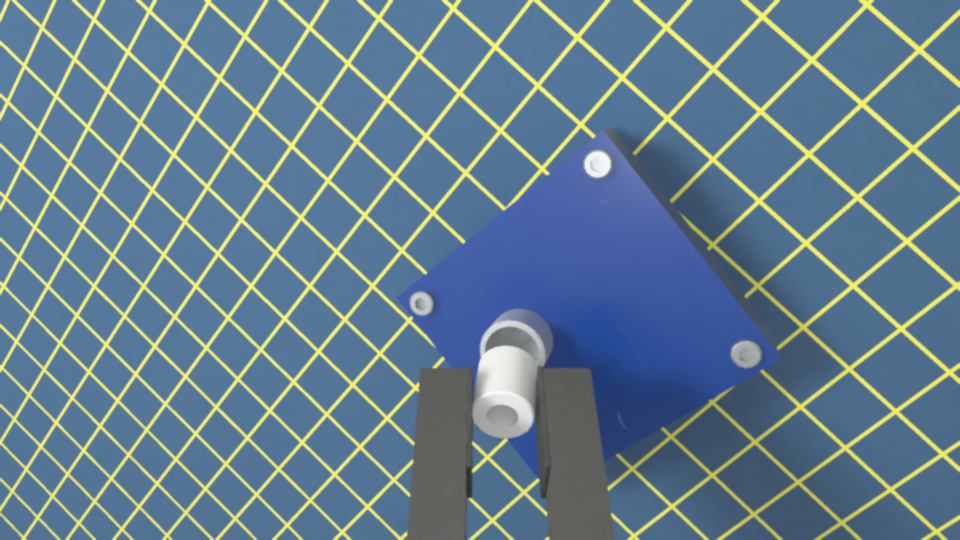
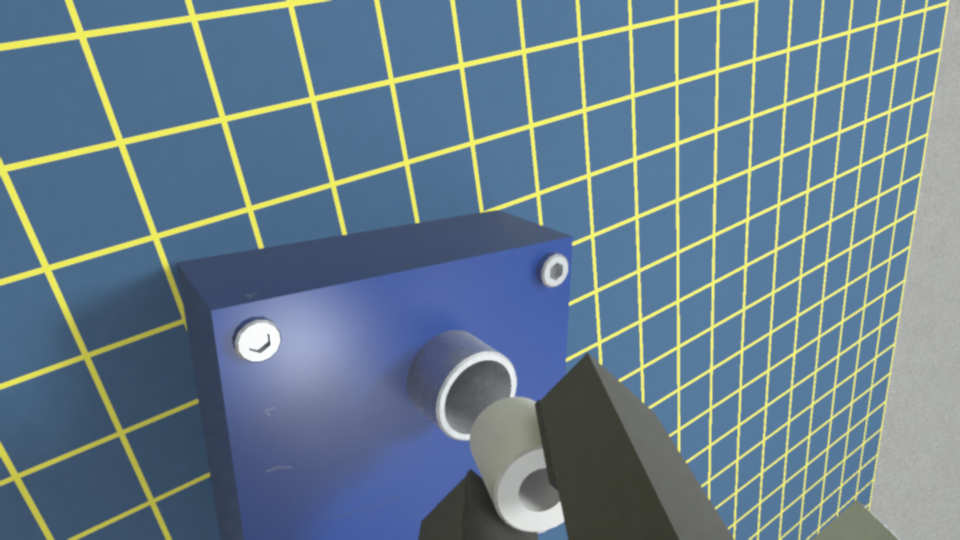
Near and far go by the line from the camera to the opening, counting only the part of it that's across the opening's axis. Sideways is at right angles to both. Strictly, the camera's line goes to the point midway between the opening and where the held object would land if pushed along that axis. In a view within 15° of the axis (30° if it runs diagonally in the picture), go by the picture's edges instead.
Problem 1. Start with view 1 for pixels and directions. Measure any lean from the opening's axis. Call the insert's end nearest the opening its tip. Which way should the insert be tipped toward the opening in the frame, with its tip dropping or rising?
dropping

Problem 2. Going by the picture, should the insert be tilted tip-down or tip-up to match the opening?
tip-down

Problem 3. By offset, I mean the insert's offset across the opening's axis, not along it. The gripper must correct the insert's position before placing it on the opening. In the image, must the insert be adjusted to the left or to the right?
To the left

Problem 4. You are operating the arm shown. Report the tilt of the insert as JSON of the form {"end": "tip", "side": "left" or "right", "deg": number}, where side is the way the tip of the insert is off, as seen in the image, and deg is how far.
{"end": "tip", "side": "left", "deg": 9.2}
